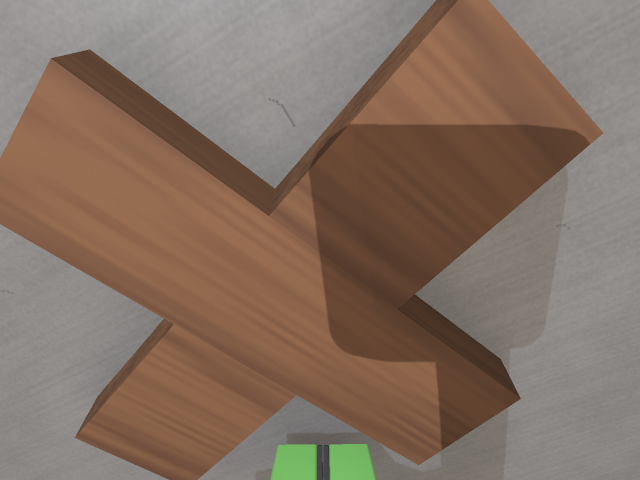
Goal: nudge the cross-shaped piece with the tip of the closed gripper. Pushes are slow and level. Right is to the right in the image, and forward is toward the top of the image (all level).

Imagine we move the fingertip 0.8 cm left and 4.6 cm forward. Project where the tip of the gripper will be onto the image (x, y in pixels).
(280, 308)

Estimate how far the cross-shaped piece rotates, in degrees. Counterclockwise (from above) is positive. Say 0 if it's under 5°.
0

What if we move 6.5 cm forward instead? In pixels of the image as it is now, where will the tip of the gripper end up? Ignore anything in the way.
(324, 215)
